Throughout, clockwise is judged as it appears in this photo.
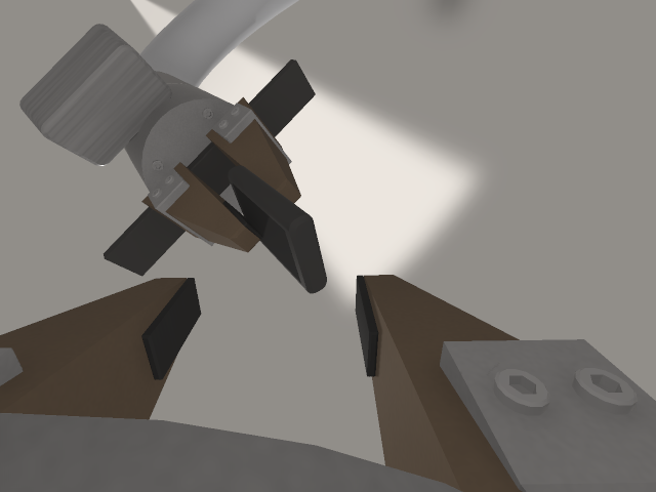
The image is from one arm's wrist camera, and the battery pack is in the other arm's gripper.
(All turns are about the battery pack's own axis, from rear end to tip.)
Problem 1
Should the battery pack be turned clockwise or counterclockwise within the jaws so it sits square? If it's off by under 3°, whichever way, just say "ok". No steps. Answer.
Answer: counterclockwise

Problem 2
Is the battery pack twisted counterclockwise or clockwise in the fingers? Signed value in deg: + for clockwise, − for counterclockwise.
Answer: 24
